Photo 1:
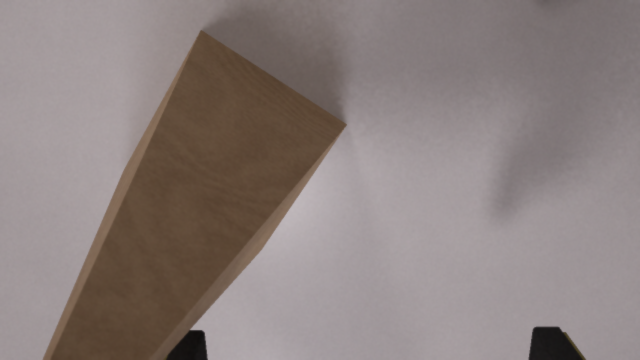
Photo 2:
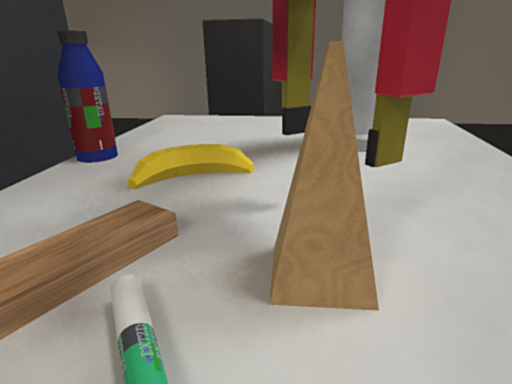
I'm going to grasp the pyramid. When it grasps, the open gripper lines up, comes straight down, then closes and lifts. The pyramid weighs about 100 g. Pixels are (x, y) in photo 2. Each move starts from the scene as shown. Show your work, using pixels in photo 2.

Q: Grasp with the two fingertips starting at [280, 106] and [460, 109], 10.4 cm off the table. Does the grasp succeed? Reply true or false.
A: Way in: clear.
The fingers overlap it by 3.0 cm from their tips.
Width at the pads: 1.9 cm
Once gripped, the pads press on it about 10° from head-on.
Weight: about 100 g
Center of mass: [322, 222], 0.2 cm horizontally from the middle of where it's gripped
The pads can hold that.
Answer: true

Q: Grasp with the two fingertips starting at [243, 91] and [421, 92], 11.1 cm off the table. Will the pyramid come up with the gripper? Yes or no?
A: Way in: clear.
The fingers overlap it by 2.2 cm from their tips.
Width at the pads: 1.5 cm
Once gripped, the pads press on it about 10° from head-on.
Weight: about 100 g
Center of mass: [322, 222], 0.2 cm horizontally from the middle of where it's gripped
The pads can hold that.
Answer: Yes

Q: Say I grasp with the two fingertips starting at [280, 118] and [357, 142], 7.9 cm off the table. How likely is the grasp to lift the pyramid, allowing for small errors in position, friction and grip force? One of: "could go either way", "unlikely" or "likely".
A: Way in: a finger hits the pyramid at [347, 118].
Answer: unlikely

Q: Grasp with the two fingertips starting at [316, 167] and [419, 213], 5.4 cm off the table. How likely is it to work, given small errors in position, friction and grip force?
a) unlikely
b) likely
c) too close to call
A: Way in: clear.
The fingers overlap it by 3.6 cm from their tips.
They meet a corner or a slope.
That's too steep for friction to hold.
Answer: a

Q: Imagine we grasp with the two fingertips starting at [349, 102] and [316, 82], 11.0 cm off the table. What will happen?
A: Way in: clear.
The fingers overlap it by 2.3 cm from their tips.
Width at the pads: 1.6 cm
Once gripped, the pads press on it about 10° from head-on.
Weight: about 100 g
Center of mass: [322, 222], 0.0 cm horizontally from the middle of where it's gripped
The pads can hold that.
Answer: It's held firmly, and lifts cleanly.

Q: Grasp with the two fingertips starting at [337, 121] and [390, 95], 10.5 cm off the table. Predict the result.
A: Way in: clear.
The fingers overlap it by 0.9 cm from their tips.
They meet a corner or a slope.
That's too steep for friction to hold.
Answer: It slips out as the fingers close.

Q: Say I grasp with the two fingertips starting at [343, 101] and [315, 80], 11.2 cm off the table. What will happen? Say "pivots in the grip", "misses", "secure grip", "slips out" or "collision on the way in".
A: Way in: clear.
The fingers overlap it by 2.2 cm from their tips.
Width at the pads: 1.4 cm
Once gripped, the pads press on it about 10° from head-on.
Weight: about 100 g
Center of mass: [322, 222], 0.0 cm horizontally from the middle of where it's gripped
The pads can hold that.
Answer: secure grip

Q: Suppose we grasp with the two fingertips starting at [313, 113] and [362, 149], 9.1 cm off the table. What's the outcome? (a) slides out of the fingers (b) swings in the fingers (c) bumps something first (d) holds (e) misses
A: Way in: clear.
The fingers overlap it by 4.2 cm from their tips.
Width at the pads: 2.5 cm
Once gripped, the pads press on it about 10° from head-on.
Weight: about 100 g
Center of mass: [322, 222], 0.2 cm horizontally from the middle of where it's gripped
The pads can hold that.
Answer: d
